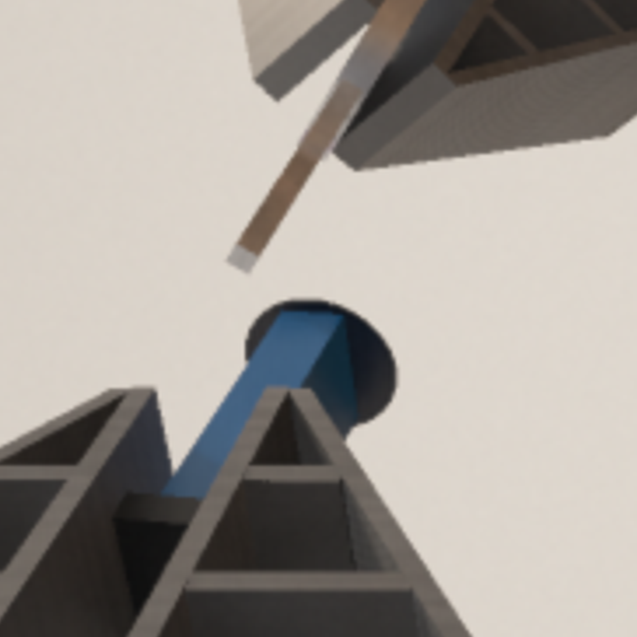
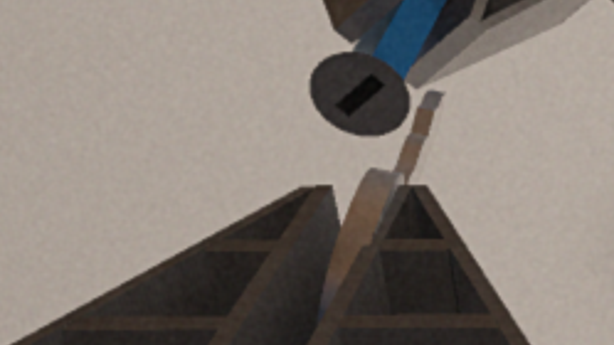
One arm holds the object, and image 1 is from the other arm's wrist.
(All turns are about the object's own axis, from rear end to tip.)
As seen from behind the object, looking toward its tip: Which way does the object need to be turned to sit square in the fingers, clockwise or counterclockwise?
Counterclockwise
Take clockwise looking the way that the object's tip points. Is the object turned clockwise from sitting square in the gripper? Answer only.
Yes
